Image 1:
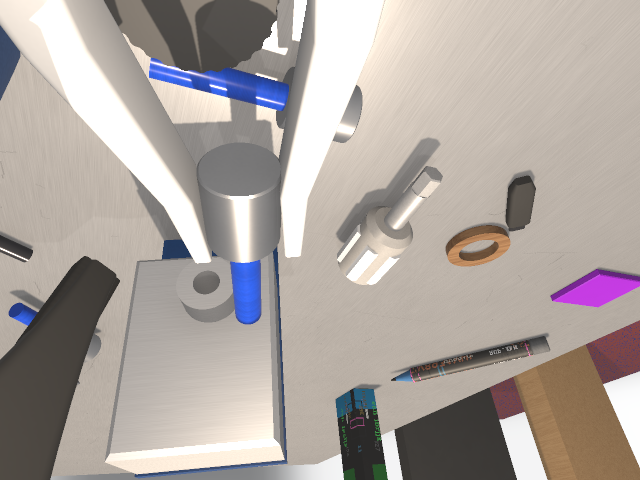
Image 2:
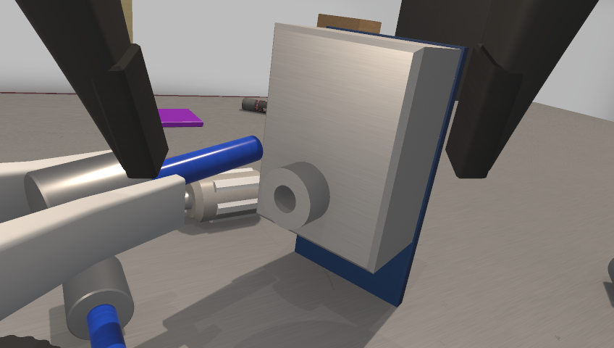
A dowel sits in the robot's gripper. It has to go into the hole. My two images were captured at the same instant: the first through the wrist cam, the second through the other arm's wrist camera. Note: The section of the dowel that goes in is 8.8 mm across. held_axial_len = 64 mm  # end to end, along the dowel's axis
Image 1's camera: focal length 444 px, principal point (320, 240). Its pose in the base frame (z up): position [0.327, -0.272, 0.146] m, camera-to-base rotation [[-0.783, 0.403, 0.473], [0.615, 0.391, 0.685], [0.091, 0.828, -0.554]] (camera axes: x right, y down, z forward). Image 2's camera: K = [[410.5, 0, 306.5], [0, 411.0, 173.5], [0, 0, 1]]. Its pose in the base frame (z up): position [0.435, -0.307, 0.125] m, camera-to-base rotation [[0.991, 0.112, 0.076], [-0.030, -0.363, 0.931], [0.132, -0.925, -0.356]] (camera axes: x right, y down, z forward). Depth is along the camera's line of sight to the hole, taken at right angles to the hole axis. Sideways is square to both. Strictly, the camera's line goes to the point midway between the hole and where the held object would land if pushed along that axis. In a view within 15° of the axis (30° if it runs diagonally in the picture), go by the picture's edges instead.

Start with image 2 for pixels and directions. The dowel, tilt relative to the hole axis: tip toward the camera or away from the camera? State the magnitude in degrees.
toward, 7 degrees
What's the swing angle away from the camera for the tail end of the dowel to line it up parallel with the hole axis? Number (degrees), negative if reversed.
-7
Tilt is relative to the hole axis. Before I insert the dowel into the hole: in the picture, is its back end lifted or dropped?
Dropped
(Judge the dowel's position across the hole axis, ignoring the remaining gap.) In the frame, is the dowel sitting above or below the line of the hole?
Above
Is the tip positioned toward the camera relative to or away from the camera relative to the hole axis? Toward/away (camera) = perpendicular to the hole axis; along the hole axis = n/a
away
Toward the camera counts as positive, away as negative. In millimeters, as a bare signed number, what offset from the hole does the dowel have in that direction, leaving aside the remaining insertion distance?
-5.7
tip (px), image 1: (248, 313)
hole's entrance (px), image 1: (206, 282)
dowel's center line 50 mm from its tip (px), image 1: (242, 211)
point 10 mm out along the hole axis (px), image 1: (200, 268)
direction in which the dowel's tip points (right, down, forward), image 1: [-0.09, 0.64, 0.76]
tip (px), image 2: (254, 148)
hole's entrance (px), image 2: (284, 199)
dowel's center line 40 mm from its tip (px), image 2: (140, 182)
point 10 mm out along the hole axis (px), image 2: (263, 207)
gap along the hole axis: 0.7 mm
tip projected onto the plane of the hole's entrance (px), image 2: (255, 147)
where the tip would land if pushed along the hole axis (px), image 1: (248, 314)
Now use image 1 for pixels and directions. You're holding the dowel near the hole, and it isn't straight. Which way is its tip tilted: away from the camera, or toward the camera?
toward
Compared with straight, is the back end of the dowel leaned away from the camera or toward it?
Away from the camera
